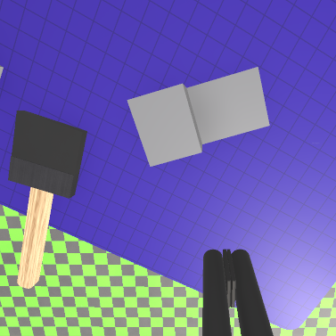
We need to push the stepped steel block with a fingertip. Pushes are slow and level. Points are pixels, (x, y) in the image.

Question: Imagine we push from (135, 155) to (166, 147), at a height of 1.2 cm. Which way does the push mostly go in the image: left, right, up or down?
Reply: right

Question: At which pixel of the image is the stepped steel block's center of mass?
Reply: (185, 120)

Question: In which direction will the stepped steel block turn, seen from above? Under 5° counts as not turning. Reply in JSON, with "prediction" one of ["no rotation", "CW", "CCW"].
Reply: {"prediction": "CCW"}
